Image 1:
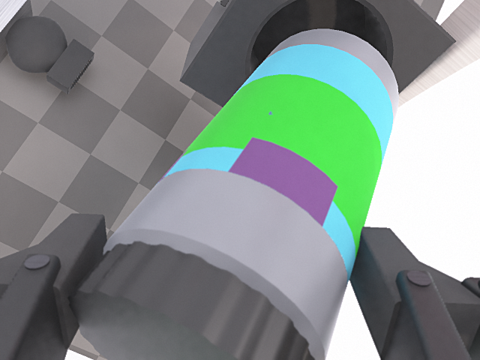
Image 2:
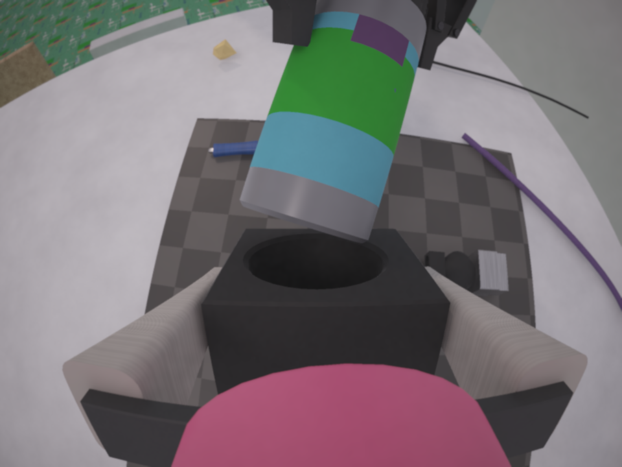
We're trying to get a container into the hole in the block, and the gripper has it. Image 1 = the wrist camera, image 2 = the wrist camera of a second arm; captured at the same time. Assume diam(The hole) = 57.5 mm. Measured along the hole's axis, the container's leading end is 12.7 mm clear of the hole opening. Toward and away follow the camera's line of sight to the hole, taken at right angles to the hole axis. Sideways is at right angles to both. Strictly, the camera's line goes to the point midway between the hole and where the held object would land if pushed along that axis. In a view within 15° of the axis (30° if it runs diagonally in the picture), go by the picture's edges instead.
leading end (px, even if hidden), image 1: (325, 96)
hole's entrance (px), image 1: (317, 67)
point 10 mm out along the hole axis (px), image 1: (321, 78)
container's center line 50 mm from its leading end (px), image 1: (284, 171)
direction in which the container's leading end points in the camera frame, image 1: [0.41, -0.63, 0.66]
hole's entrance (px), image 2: (315, 255)
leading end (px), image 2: (302, 224)
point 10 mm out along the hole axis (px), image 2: (315, 233)
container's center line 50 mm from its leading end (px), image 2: (337, 114)
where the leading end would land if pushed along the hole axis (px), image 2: (302, 252)
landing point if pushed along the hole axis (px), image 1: (321, 81)
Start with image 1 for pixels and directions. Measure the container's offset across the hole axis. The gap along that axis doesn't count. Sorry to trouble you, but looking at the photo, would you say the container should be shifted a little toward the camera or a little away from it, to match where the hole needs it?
toward
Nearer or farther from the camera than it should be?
farther
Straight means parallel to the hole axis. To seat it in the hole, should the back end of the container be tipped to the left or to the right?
right
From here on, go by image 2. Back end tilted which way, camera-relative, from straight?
Away from the camera.
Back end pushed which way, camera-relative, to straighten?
Toward the camera.
